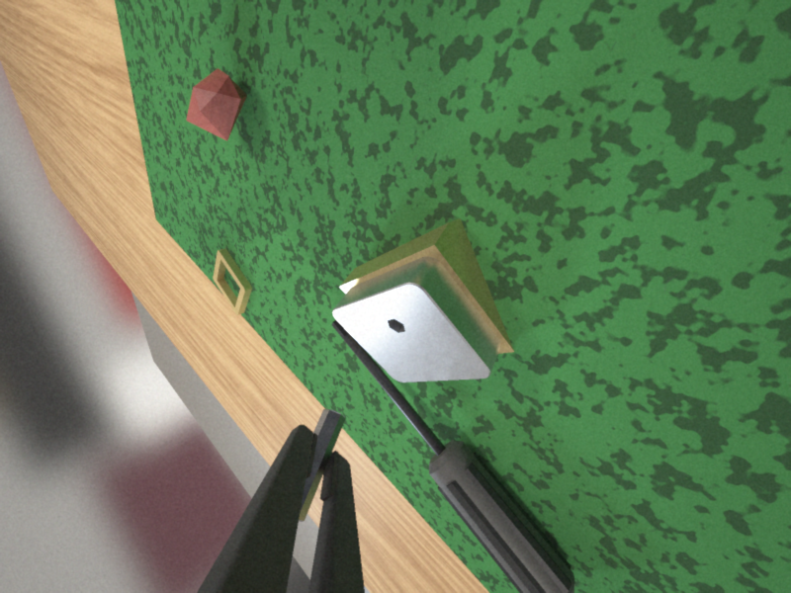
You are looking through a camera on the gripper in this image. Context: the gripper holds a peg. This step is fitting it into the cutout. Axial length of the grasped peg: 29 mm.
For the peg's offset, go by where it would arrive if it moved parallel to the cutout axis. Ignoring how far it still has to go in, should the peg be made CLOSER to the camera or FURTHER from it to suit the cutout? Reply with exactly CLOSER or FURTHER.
CLOSER

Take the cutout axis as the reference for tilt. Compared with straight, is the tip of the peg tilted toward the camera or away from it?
The tip is tilted 8.0° toward the camera.

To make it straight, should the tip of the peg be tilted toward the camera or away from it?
The tip should be tilted 8.0° away from the camera.

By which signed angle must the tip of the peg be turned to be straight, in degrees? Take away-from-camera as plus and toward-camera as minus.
+8.0°

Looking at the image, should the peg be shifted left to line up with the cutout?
No

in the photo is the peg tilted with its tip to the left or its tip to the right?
left
